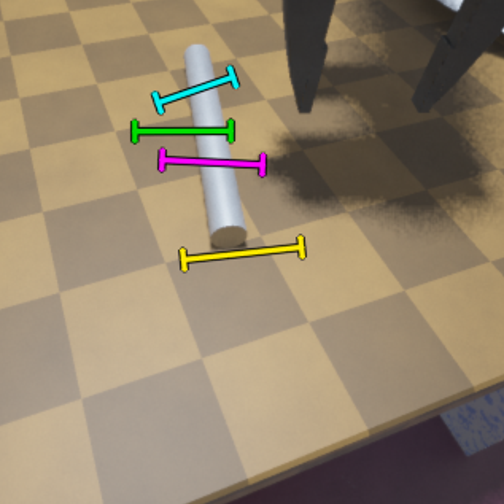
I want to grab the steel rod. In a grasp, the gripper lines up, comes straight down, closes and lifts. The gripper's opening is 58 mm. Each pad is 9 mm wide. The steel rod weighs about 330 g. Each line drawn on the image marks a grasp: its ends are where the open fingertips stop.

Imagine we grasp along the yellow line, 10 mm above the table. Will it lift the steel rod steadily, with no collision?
No
